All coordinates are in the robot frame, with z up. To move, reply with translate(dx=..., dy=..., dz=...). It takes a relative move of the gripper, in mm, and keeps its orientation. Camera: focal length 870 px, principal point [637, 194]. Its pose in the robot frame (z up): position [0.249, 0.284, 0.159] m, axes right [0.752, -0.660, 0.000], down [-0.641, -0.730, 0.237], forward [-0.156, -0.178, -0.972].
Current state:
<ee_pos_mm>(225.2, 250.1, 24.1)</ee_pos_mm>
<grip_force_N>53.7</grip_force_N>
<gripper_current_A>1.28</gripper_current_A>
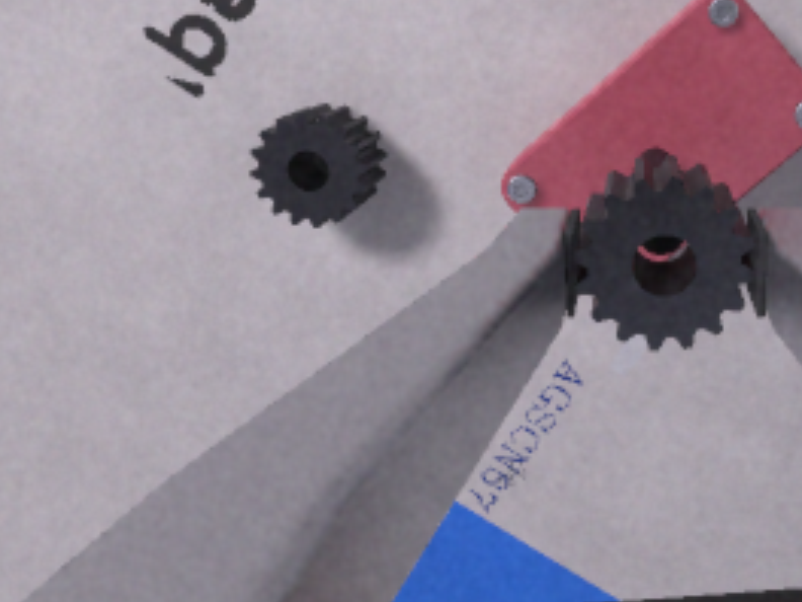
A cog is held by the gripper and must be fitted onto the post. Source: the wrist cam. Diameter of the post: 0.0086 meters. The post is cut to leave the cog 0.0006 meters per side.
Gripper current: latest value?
1.28 A
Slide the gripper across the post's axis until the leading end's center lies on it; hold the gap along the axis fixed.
translate(dx=0.0, dy=0.0, dz=0.0)
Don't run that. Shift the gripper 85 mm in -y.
translate(dx=0.0, dy=-85.0, dz=0.0)
